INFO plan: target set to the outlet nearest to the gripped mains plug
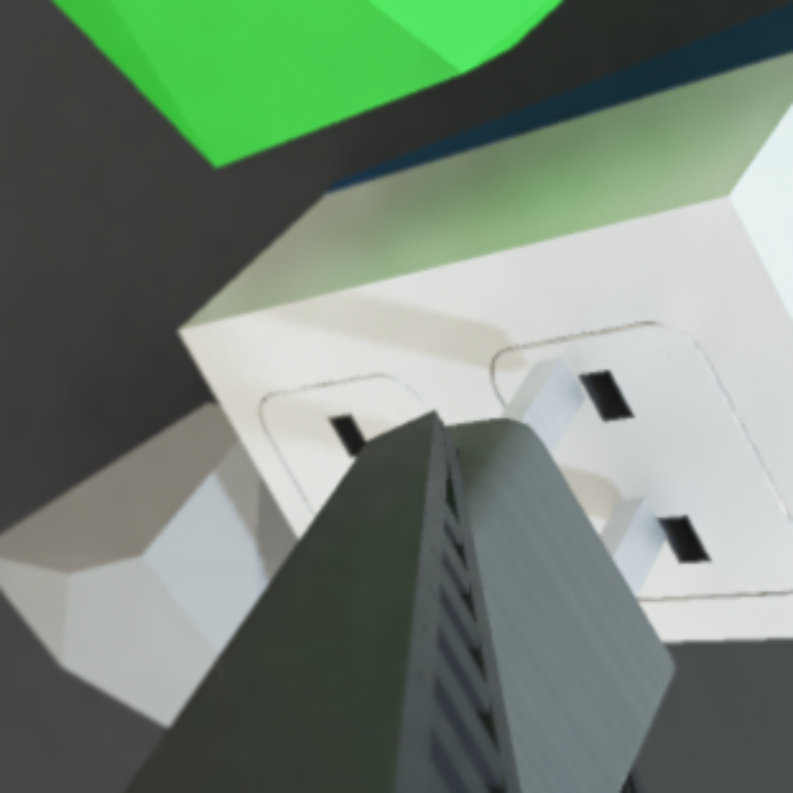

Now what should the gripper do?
Swing the gripped mains plug's back end 2° to the left, pivoting on its tip. Move the gripped mains plug 5.6 mm to the right and 0.9 mm away from the viewer. Then slide it straight in.

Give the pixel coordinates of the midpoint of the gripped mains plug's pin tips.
[603, 447]

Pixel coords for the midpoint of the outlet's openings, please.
[645, 468]

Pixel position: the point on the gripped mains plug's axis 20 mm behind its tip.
[541, 555]

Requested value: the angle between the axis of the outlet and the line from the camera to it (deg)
45°

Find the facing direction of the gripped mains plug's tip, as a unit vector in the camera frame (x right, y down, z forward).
[0.52, -0.46, 0.72]

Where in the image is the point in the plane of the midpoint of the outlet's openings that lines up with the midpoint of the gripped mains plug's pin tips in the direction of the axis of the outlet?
[609, 438]

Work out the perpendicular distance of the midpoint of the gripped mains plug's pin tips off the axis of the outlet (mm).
5.7 mm

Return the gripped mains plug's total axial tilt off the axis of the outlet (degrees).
3°
